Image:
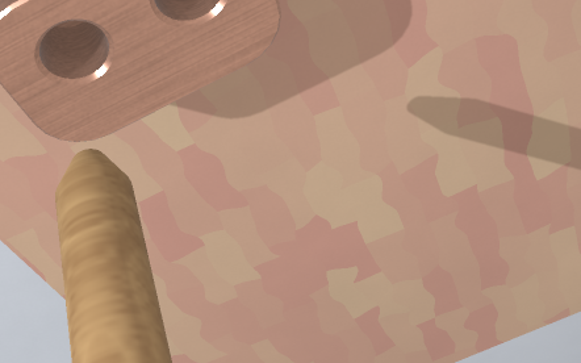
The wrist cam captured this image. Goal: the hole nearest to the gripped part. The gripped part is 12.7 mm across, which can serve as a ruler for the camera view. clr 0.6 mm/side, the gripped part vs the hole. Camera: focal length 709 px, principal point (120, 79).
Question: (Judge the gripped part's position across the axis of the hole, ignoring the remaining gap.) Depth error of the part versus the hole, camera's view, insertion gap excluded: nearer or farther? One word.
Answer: farther
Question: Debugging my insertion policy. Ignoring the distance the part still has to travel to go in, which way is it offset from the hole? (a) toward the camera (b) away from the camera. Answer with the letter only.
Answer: b
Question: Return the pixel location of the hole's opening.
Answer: (74, 53)
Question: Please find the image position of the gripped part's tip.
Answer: (88, 161)
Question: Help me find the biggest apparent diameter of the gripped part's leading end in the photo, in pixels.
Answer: 35 px
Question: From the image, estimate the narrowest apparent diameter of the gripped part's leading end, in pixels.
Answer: 25 px
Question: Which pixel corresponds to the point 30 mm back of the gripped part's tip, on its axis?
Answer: (113, 311)
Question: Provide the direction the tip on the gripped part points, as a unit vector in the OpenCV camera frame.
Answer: [-0.15, -0.59, 0.79]
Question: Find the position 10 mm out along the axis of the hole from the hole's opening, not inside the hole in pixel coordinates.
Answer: (80, 83)
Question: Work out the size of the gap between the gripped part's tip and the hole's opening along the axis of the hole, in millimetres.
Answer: 27.2 mm
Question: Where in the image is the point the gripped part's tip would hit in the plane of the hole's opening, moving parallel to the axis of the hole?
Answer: (73, 68)
